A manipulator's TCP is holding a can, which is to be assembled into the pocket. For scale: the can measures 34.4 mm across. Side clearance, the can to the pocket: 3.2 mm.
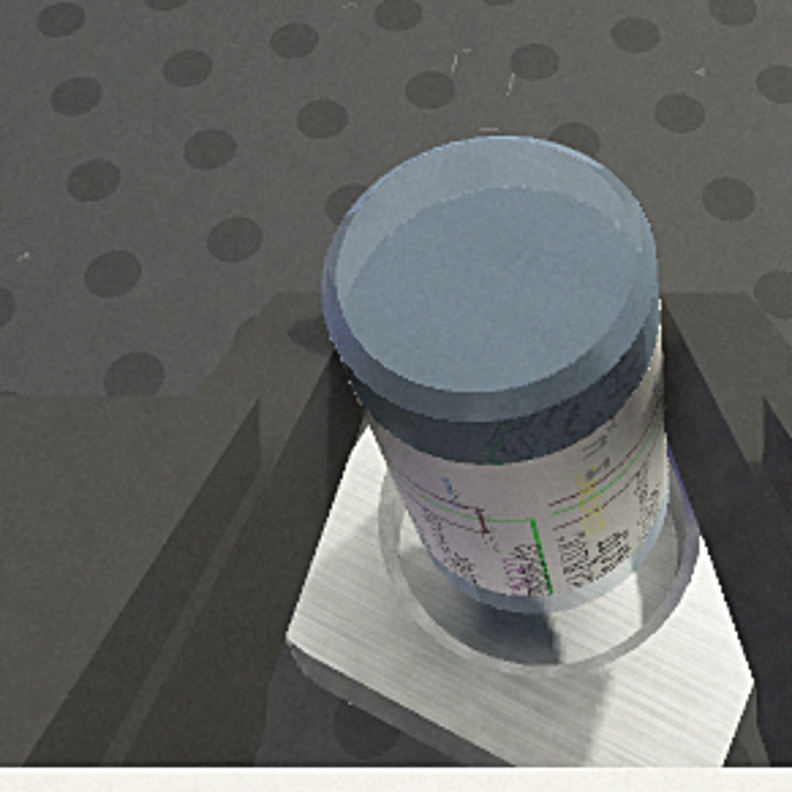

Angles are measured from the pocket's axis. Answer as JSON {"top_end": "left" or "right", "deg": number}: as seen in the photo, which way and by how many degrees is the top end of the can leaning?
{"top_end": "left", "deg": 7}
